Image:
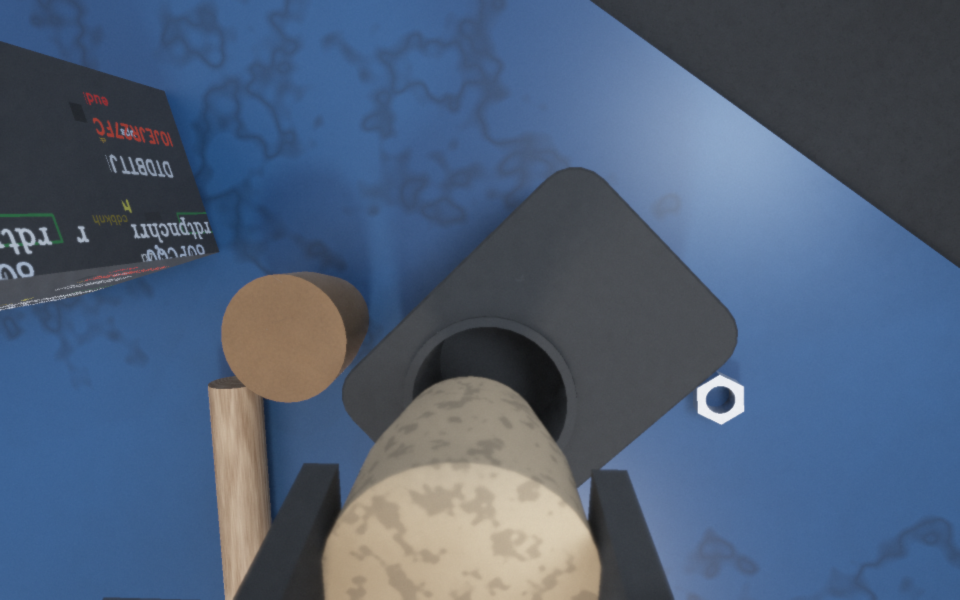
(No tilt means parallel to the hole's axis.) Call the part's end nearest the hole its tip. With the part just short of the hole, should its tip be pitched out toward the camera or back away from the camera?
Back away from the camera

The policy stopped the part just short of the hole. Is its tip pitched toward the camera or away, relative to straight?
Its tip is pitched toward the camera.

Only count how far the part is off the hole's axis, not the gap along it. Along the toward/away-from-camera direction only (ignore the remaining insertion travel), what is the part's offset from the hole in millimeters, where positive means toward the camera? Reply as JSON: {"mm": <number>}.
{"mm": 0.7}

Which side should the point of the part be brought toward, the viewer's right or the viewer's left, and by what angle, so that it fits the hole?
The viewer's right, 8°

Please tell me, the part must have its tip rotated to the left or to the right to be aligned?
To the right.

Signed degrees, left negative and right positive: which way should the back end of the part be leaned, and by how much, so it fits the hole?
-8°

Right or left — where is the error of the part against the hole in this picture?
Left
